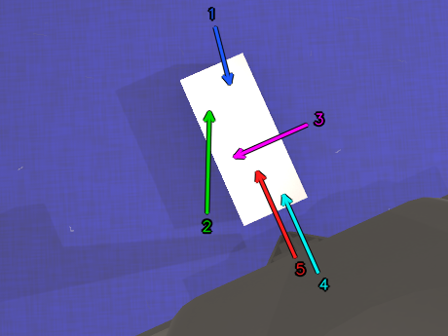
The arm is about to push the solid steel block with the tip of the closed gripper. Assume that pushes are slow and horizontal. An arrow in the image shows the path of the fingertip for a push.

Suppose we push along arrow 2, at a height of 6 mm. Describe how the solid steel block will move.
It slides, and turns clockwise by about 10° (seen from above).
